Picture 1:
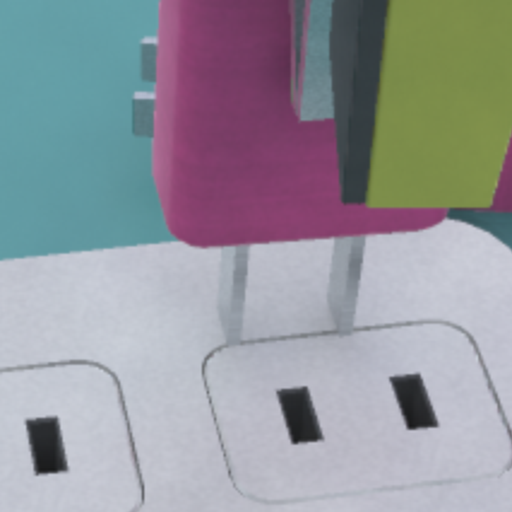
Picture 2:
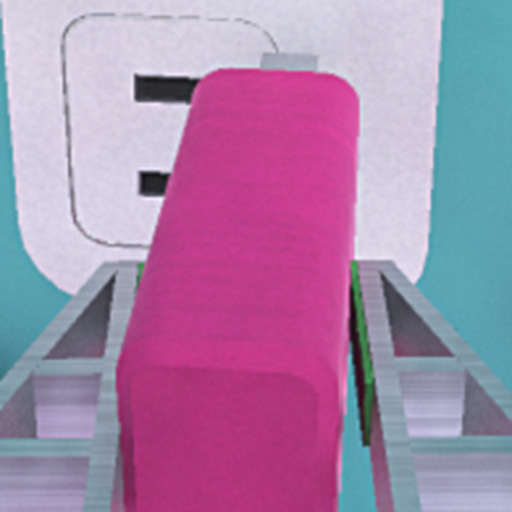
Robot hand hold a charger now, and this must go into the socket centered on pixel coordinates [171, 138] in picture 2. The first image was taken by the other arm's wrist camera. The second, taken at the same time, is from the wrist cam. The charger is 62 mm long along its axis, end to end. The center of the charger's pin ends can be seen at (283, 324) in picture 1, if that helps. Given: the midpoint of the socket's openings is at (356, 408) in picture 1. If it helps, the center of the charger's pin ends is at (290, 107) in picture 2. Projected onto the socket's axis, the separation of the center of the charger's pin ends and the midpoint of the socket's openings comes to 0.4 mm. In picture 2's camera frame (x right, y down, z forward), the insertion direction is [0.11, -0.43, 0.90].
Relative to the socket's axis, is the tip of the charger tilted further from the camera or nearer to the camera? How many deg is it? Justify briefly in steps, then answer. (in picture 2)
Tip at (290, 107)
50 mm back along its center line: (242, 402)
If it were straight, that would be at (235, 385)
The difference has a component of 14.7 px further from the camera
At about 9.56 px/mm, that's 14.7 / 9.56 = 1.5 mm
Its rear end leans asin(1.5 / 50) = 2° that way, so its tip points nearer to the camera
=> Nearer, 2 degrees
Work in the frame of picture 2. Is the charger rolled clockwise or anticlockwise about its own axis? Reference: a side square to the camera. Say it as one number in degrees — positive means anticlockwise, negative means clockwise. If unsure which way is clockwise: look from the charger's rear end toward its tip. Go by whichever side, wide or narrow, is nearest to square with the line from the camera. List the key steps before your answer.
Across its tip, its midline runs from (262, 105) to (317, 108)
Square to the camera, that would run from (262, 102) to (317, 111)
So it's rolled about 7° anticlockwise
=> 7
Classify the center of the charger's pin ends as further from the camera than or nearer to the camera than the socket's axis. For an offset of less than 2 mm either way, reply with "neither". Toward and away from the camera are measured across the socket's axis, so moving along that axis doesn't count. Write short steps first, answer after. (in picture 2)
Picture 2: tip at (290, 107), socket at (171, 138)
Picture 1: tip at (283, 324), socket at (356, 408)
Let g be the gap along the axis, d the offset away from picture 2's camera, and s the offset to the right in picture 2
s ≈ 12.3 mm
In picture 2 it looks -7.7 mm out along the axis: 0.51 g + 0.86 d - 0.06 s = -7.7
In picture 1 it looks 8.5 mm out along the axis: 0.72 g + 0.05 d + 0.7 s = 8.5
Solving: g = 0.4 mm, d = -8.3 mm
=> Nearer
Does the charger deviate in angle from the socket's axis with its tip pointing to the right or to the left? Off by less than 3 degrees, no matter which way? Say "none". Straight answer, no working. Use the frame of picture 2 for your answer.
none
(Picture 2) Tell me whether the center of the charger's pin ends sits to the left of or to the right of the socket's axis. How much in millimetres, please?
Right, 12.3 mm
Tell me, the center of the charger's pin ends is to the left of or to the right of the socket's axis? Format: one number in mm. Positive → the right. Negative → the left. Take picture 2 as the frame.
12.3
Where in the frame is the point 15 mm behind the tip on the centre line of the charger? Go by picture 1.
(295, 218)
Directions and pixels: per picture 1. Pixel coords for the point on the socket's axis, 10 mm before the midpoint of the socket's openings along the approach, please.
(364, 339)
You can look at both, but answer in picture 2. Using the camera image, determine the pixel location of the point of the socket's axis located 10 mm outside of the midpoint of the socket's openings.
(156, 181)
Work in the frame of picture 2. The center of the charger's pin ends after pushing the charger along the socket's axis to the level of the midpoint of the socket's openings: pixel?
(290, 105)
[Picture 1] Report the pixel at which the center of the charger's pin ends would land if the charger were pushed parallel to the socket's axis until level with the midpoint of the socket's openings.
(283, 327)
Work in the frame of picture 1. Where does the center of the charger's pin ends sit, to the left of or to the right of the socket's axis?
Left
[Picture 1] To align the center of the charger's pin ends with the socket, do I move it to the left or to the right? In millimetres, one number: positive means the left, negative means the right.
-8.8
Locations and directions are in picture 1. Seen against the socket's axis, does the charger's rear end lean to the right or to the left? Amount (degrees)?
Right, 2 degrees
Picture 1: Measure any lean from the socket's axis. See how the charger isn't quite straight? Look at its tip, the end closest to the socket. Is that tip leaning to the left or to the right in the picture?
Left
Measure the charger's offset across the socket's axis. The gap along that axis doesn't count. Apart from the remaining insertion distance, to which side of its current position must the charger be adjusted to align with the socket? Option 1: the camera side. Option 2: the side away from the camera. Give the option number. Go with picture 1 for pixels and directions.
1
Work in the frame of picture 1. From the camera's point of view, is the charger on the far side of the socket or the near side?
The far side
